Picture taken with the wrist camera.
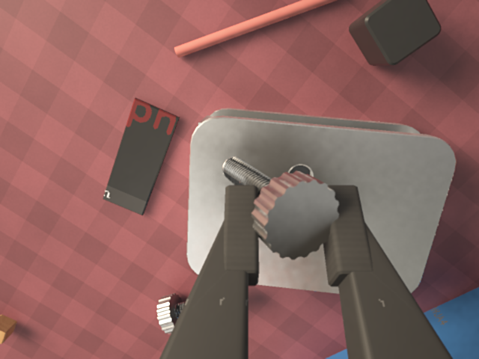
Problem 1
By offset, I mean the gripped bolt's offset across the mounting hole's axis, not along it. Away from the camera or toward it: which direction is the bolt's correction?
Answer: Away from the camera.

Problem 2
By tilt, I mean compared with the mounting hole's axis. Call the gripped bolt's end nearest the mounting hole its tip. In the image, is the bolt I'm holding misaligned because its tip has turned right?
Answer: No

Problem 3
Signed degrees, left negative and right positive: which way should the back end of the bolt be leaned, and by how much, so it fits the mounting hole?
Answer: -26°

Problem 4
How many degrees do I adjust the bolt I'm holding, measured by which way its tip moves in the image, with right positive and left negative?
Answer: 26°

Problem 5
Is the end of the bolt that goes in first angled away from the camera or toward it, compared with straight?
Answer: toward

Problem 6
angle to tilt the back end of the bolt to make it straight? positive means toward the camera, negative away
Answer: +3°

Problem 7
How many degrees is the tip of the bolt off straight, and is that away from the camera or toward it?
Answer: 3°, toward the camera

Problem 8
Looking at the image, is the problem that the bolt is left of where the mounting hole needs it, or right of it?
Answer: It's left of it.
